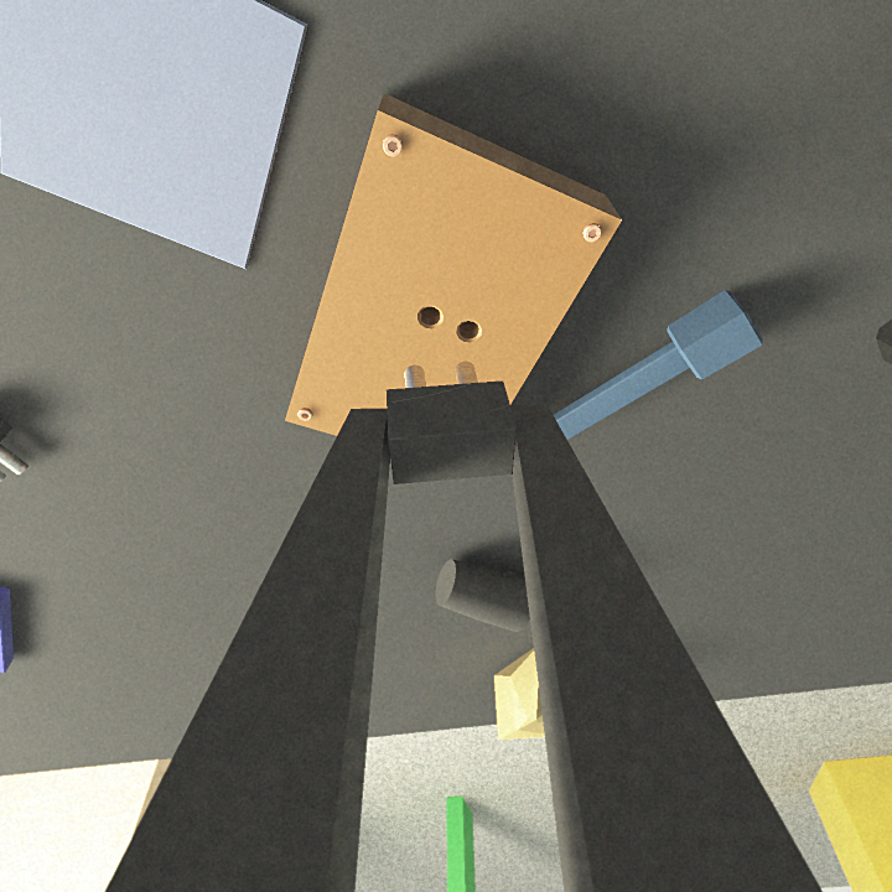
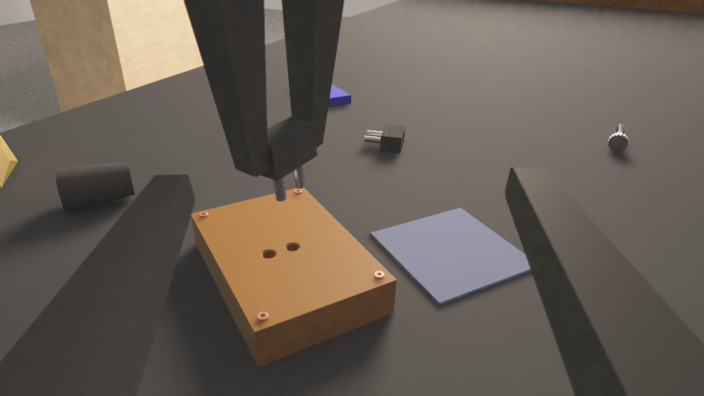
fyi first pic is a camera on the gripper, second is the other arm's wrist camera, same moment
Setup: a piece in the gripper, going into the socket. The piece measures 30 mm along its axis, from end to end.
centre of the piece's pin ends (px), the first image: [439, 371]
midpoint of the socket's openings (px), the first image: [449, 324]
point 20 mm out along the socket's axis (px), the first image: [450, 363]
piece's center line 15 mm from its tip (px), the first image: [446, 411]
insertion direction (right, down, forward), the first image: [-0.01, -0.65, 0.76]
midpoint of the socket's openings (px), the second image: [280, 250]
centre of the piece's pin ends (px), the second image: [290, 192]
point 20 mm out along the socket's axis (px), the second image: [278, 214]
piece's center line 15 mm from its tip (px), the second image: [286, 161]
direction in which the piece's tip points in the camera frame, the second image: [0.06, 0.84, 0.53]
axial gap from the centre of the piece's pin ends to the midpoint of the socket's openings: 3.2 cm
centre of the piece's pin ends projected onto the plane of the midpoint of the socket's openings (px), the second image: [293, 251]
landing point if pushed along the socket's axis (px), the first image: [439, 306]
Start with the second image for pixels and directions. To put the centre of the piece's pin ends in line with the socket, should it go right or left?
left
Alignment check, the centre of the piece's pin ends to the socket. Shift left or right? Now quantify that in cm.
0.6 cm left
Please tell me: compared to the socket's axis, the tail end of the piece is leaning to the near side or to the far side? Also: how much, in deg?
2° to the near side
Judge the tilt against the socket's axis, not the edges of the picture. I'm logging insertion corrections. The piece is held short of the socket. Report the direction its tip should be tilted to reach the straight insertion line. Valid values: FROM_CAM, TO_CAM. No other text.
TO_CAM
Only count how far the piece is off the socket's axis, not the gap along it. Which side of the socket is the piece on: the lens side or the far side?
the lens side
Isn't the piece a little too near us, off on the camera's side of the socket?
Yes
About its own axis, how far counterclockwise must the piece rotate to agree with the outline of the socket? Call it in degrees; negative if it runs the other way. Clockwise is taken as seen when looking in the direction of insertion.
-24
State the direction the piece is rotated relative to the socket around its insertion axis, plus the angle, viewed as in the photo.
counterclockwise, 24°
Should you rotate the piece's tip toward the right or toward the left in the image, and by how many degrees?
Toward the left, 5°
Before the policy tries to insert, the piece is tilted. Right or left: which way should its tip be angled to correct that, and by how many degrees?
Left, 5 degrees
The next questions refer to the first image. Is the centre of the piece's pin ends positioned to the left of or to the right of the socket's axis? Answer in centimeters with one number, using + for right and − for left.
-0.3
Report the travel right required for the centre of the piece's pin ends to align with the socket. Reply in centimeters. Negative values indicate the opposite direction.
0.3
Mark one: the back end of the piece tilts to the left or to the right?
right
